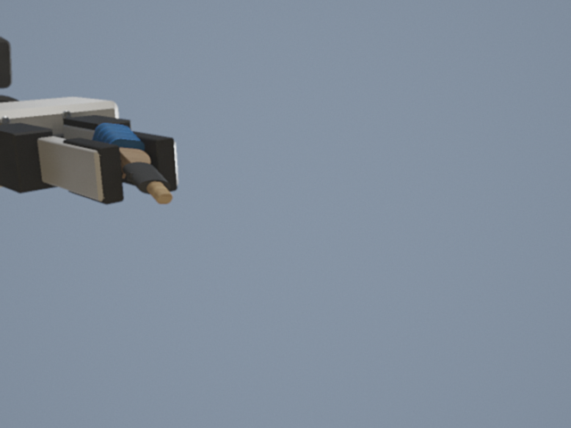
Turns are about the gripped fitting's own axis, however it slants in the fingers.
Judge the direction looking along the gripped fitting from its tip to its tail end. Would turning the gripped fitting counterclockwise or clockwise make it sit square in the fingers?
counterclockwise
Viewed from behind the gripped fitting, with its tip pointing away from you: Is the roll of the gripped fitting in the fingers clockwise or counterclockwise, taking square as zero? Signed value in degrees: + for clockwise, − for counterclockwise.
-12
